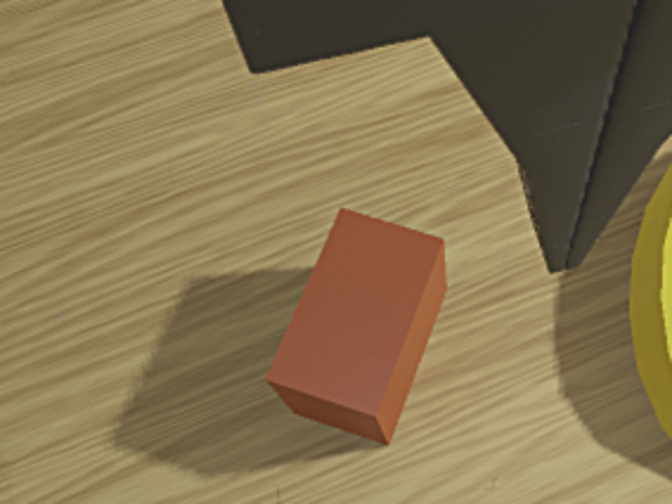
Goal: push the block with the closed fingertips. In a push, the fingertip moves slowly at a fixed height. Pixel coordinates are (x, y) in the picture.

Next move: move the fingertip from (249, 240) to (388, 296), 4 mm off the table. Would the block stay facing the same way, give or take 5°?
No
